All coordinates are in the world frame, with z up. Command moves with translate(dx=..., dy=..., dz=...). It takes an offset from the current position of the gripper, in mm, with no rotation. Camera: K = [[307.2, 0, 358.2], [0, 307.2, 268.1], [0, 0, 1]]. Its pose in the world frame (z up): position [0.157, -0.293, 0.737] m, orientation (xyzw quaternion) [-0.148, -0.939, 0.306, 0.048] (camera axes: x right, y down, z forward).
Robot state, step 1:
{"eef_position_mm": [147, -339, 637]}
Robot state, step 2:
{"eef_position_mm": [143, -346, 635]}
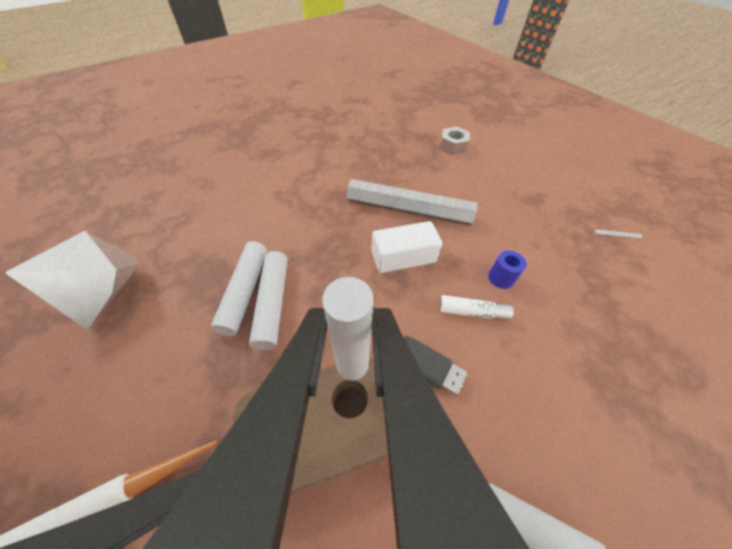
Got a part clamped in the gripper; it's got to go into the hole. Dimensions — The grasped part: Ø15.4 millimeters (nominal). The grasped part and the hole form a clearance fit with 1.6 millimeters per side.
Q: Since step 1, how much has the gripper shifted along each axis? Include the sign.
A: [-4, -7, -2]

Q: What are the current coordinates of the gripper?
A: [143, -346, 635]

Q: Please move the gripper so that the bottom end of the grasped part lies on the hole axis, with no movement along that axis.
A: translate(dx=5, dy=11, dz=0)

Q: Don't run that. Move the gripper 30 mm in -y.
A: translate(dx=0, dy=-30, dz=0)
